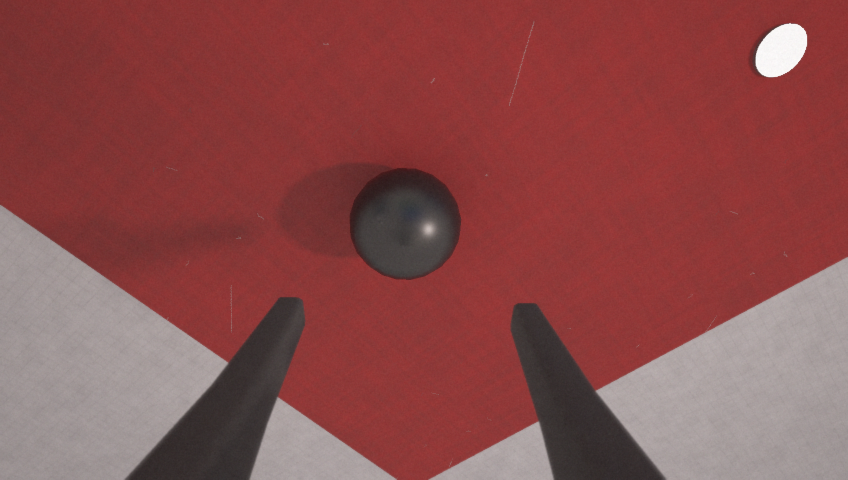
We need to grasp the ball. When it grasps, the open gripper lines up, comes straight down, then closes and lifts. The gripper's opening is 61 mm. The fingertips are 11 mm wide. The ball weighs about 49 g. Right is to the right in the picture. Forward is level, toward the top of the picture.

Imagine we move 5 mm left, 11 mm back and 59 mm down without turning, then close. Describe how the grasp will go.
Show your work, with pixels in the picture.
Open fingertips: (329, 249) and (468, 253)
Their height above the table: 49 mm
Way in: clear.
The fingers overlap it by 4 mm from their tips.
They meet a corner or a slope.
That's too steep for friction to hold.
Answer: It slips out of the fingers as they lift.
